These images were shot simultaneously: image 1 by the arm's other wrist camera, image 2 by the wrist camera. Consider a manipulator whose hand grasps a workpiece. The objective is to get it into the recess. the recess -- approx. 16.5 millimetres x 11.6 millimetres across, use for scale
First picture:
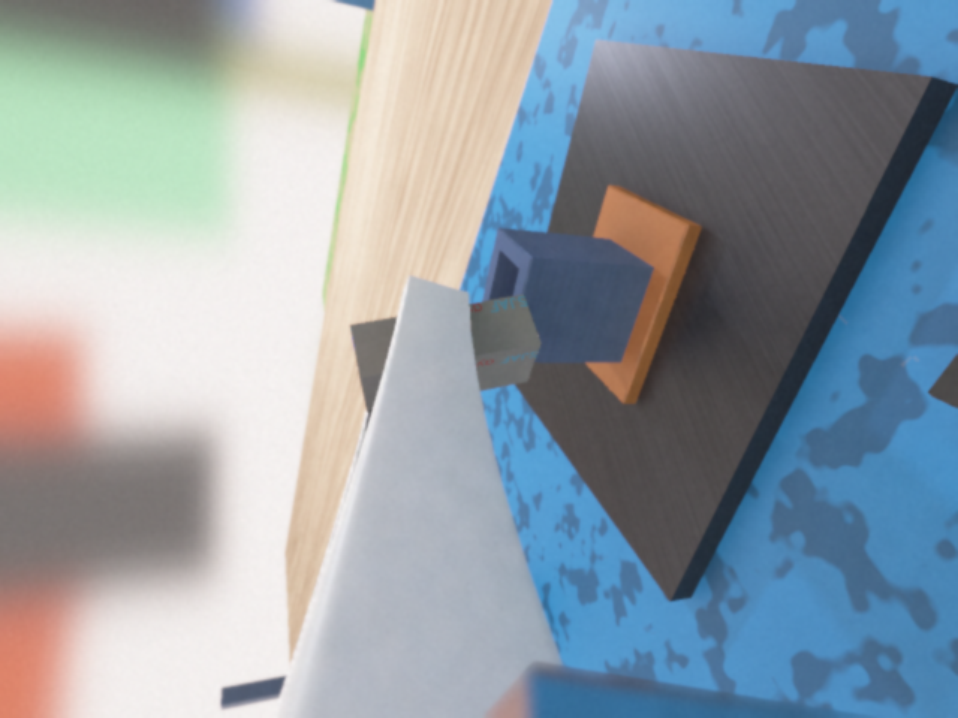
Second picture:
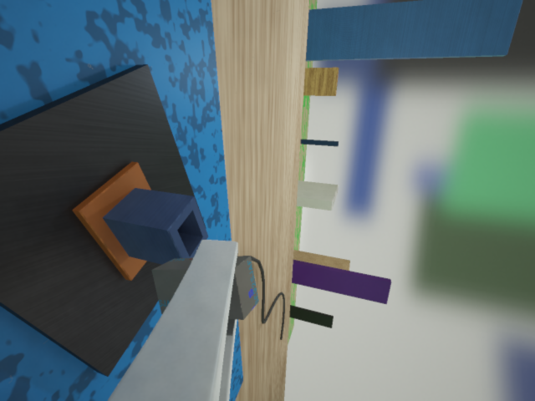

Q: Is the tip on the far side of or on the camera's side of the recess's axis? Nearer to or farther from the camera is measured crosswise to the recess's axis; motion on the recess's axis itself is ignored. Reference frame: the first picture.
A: camera's side
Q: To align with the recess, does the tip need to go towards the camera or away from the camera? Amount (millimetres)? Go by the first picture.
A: away, 21 mm
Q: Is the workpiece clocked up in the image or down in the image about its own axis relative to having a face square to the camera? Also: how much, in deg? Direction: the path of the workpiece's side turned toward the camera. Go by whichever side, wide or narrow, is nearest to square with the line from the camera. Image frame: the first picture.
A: up, 27.5°
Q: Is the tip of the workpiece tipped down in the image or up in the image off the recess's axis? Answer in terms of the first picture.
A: up
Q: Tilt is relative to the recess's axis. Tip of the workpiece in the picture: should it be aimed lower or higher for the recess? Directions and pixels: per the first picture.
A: lower
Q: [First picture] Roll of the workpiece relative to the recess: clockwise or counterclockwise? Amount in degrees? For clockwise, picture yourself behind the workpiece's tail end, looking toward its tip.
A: clockwise, 30.9°
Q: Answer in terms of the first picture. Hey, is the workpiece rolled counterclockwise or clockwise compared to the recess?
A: clockwise
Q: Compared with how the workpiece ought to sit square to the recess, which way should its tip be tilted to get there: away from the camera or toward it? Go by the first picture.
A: Away from the camera
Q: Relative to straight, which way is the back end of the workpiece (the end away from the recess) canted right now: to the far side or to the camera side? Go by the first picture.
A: Far side
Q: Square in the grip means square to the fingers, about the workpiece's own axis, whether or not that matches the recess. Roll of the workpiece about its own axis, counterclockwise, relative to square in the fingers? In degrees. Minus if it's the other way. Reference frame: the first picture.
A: -18.1
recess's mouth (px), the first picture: (501, 293)
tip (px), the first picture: (525, 339)
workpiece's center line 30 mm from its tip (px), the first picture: (367, 369)
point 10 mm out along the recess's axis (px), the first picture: (459, 291)
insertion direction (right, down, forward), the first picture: [0.92, 0.01, 0.38]
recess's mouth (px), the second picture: (191, 233)
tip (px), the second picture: (167, 285)
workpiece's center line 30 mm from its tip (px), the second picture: (242, 286)
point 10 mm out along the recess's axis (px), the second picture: (212, 238)
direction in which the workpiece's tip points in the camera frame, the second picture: [-0.91, 0.12, 0.41]
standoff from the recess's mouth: 4 mm
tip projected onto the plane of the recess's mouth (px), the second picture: (158, 282)
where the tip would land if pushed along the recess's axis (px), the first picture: (545, 340)
